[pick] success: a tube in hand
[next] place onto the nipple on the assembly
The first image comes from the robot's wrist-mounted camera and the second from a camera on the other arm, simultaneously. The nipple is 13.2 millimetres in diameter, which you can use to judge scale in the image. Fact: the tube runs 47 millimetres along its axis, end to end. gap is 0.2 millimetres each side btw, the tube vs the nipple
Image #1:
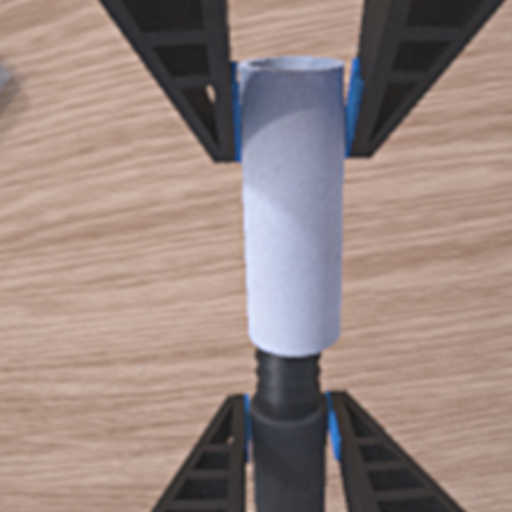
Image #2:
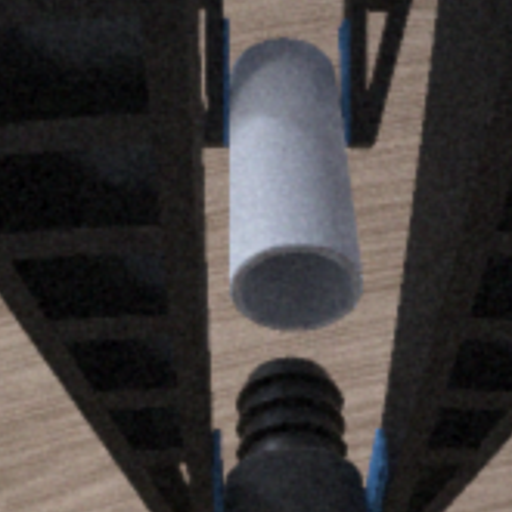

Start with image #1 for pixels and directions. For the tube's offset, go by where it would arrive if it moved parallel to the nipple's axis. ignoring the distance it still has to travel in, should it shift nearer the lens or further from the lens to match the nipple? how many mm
further from the lens, 9 mm

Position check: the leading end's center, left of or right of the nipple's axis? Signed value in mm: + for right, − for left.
1
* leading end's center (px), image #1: [295, 332]
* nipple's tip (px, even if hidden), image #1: [287, 339]
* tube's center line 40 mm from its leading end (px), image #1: [292, 105]
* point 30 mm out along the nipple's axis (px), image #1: [285, 190]
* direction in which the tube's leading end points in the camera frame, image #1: [0.02, 0.93, 0.37]
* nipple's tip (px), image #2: [288, 382]
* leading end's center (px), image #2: [296, 291]
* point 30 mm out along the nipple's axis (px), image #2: [280, 221]
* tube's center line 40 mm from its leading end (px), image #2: [284, 103]
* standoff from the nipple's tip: 7 mm
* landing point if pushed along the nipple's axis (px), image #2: [299, 334]
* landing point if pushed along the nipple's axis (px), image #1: [295, 365]

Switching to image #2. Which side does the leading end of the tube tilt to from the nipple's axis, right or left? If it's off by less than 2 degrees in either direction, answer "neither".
neither
